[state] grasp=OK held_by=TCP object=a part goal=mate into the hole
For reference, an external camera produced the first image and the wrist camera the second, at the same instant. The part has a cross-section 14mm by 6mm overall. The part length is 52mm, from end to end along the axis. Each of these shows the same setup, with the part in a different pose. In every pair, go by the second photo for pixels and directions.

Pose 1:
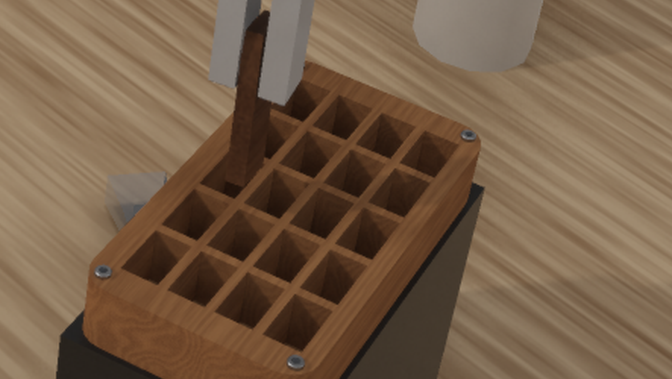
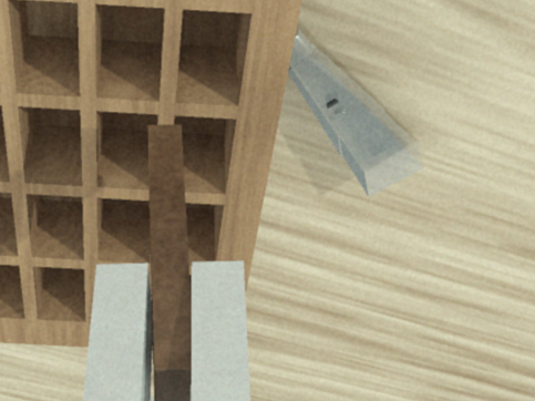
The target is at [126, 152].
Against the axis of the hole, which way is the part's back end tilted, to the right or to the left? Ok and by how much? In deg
3.3° right
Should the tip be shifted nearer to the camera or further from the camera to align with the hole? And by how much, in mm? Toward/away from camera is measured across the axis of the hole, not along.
10 mm further
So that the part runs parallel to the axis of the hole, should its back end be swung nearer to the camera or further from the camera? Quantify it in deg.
4.2° nearer
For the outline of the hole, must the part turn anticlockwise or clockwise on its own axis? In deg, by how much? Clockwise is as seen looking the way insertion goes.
2.5° clockwise
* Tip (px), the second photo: [164, 151]

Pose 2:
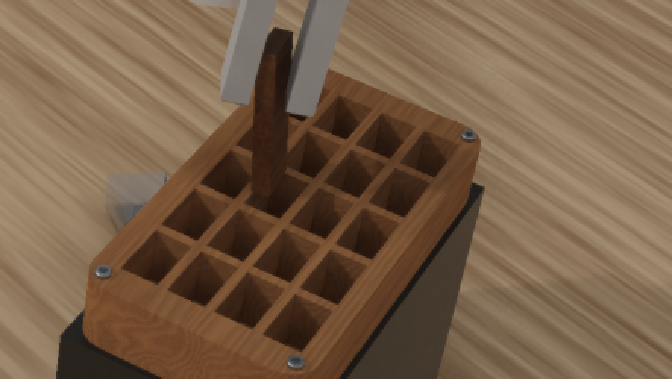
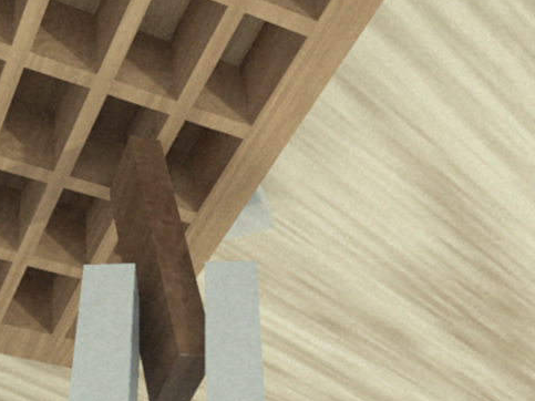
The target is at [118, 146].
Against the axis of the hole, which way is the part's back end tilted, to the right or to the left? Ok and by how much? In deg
5.7° right
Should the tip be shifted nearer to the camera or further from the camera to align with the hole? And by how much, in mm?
4 mm nearer
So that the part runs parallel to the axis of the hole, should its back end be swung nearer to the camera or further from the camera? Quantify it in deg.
0.3° nearer
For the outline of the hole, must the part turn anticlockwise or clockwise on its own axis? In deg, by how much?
5.6° clockwise
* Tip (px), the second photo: [133, 166]

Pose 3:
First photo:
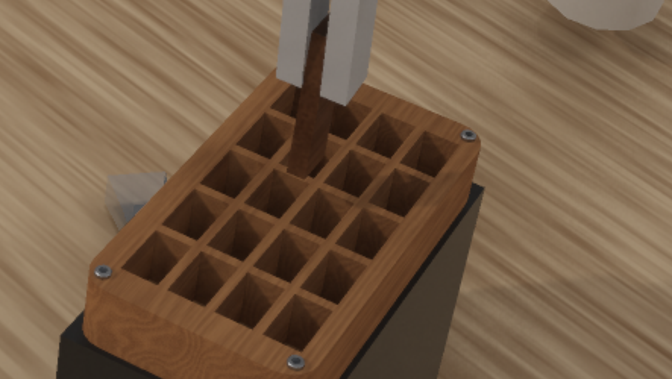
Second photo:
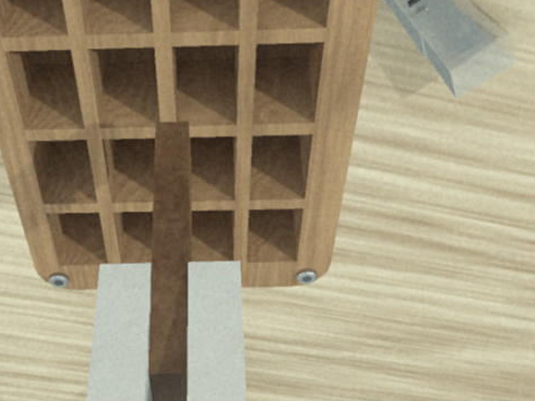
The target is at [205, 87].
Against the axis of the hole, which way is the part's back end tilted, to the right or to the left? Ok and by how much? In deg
0.0°
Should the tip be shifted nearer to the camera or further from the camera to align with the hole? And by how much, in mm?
4 mm nearer
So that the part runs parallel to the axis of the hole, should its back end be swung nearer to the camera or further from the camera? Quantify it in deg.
0.0°
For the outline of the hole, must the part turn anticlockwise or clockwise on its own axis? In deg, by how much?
0.6° clockwise
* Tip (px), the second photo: [174, 147]

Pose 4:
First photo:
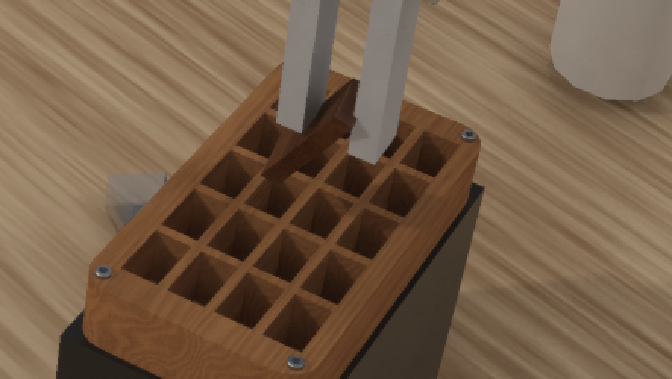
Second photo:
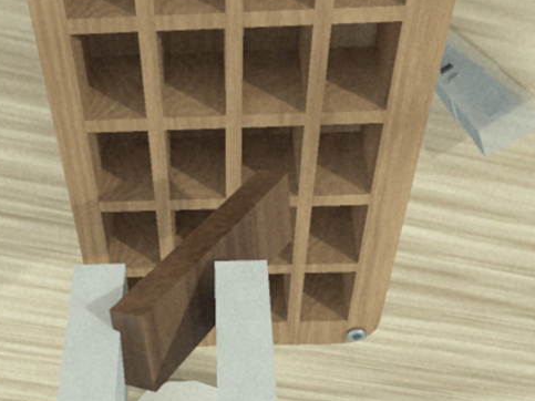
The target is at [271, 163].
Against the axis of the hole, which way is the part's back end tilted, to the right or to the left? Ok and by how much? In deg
26.6° left
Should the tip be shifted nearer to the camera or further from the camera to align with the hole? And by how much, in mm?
4 mm further
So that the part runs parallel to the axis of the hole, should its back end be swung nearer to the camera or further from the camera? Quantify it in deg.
21.6° further
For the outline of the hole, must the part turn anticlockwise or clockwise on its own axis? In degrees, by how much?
10.5° clockwise
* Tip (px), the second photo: [275, 204]
